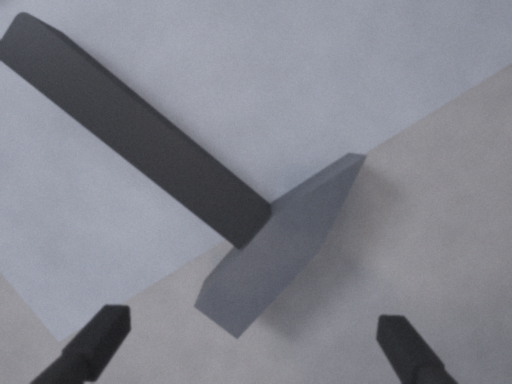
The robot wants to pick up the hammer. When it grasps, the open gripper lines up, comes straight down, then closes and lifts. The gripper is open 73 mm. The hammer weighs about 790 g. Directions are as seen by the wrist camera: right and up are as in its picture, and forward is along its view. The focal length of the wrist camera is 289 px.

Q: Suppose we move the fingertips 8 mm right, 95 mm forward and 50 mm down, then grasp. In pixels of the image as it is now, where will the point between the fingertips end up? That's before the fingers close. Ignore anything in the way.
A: (268, 333)

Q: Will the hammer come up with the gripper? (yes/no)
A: no

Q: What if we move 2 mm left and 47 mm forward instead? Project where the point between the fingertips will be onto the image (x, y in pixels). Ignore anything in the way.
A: (250, 276)

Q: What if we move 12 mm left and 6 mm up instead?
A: (211, 301)

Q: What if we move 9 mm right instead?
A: (285, 322)

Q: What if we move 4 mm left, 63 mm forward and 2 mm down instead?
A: (246, 270)

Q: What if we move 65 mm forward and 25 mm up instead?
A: (254, 219)

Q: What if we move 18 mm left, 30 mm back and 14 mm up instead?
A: (159, 321)

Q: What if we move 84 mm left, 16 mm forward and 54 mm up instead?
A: (16, 150)
